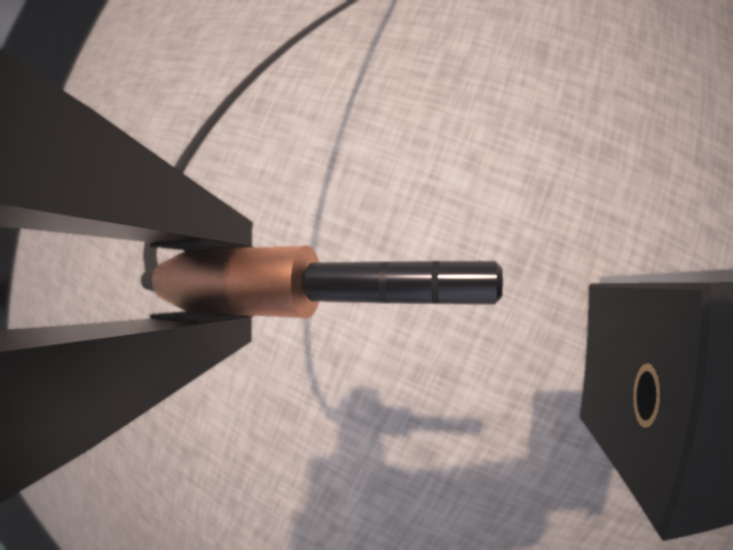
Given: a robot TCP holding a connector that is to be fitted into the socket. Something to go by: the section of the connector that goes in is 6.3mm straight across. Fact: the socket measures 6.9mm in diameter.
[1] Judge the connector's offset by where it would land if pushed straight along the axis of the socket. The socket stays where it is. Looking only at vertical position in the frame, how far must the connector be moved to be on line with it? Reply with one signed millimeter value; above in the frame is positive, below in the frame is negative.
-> -16.2 mm

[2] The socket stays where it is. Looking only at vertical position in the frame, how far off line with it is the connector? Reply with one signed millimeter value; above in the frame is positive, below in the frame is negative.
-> +16.2 mm

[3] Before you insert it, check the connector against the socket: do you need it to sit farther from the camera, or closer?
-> Closer
